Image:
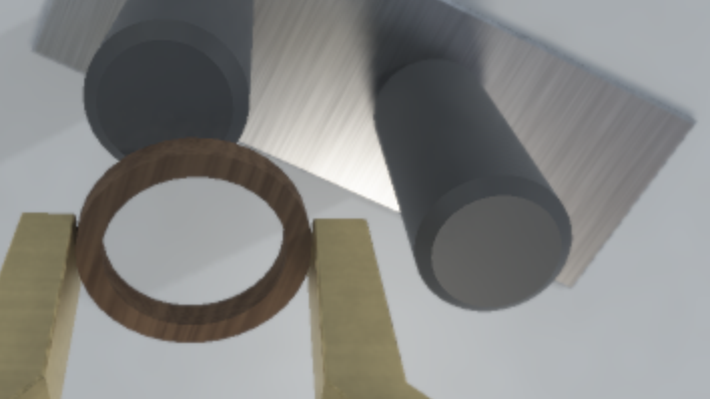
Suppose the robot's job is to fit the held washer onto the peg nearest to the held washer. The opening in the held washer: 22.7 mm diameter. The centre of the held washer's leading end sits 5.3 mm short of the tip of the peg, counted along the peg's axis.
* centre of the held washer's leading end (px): (193, 236)
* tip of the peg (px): (164, 106)
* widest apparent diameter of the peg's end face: 138 px
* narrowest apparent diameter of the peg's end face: 128 px
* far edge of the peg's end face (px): (152, 167)
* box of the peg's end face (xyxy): [96, 39, 233, 169]
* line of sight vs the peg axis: 21°
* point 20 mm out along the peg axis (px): (145, 173)
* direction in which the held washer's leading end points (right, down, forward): [-0.08, -0.56, 0.82]
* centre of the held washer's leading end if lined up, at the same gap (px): (160, 122)
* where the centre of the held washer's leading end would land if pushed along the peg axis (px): (196, 217)
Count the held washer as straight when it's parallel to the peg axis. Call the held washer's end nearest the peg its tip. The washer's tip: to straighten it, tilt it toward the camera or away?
Away, by 6°.
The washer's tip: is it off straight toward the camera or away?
Toward, by 6°.
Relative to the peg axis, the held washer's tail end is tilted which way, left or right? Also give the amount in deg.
right, 7°
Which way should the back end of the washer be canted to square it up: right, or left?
It should be canted left.
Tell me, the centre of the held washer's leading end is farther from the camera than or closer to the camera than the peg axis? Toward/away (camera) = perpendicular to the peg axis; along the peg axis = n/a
farther
